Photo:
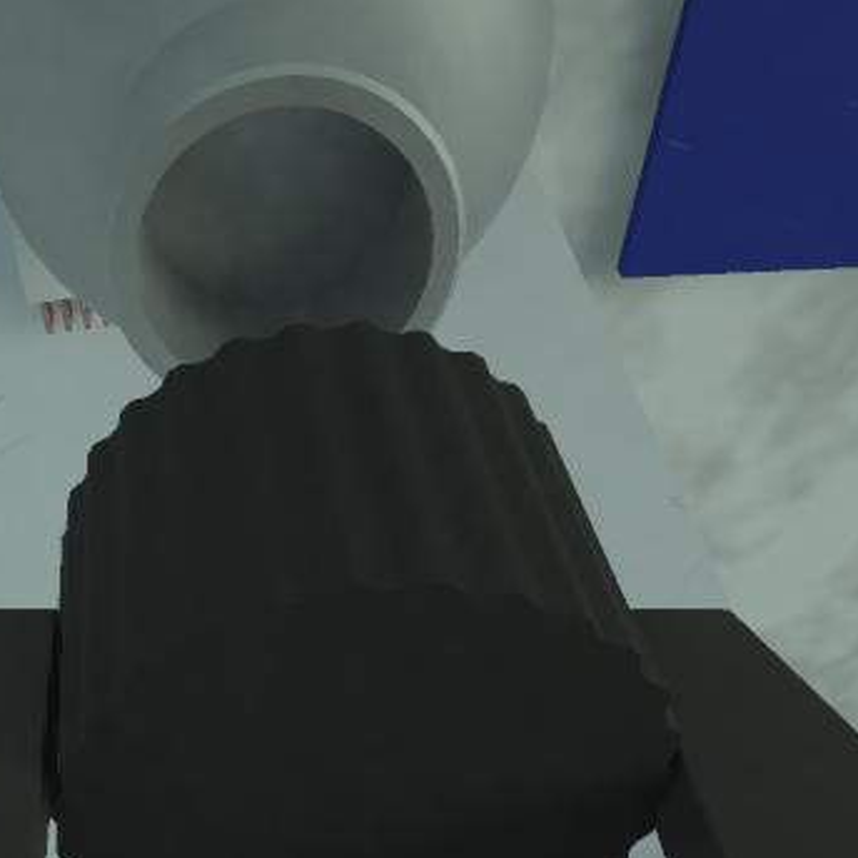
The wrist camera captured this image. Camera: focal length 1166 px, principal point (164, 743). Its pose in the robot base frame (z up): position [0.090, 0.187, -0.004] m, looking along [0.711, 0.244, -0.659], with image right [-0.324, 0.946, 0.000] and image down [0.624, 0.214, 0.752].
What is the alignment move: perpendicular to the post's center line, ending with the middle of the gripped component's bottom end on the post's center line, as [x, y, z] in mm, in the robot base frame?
[-5.5, -2.2, 0.0]
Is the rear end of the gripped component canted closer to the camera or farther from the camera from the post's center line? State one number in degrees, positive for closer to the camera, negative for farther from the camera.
0
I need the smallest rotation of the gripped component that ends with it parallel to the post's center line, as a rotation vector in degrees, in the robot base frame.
[2, 1, 0]
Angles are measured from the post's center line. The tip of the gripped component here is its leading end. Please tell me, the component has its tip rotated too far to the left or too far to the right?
Too far to the left.
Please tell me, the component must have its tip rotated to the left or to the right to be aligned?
To the right.
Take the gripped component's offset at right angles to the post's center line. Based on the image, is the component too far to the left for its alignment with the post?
Yes
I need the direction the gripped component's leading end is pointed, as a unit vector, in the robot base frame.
[0.02, -0.03, -1.00]
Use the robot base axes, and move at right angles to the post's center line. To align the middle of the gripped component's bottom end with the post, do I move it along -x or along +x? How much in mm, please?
-x, 5.5 mm
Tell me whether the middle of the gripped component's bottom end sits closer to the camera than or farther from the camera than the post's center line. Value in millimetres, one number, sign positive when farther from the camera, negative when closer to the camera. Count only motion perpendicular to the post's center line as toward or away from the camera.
5.8
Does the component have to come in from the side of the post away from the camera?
Yes
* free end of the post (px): (283, 264)
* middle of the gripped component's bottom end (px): (310, 553)
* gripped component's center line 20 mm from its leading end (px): (348, 757)
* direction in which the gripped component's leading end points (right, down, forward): [-0.03, -0.74, 0.67]
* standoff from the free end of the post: 32.3 mm
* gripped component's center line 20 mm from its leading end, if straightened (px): (337, 760)
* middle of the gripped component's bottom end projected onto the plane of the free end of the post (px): (281, 326)
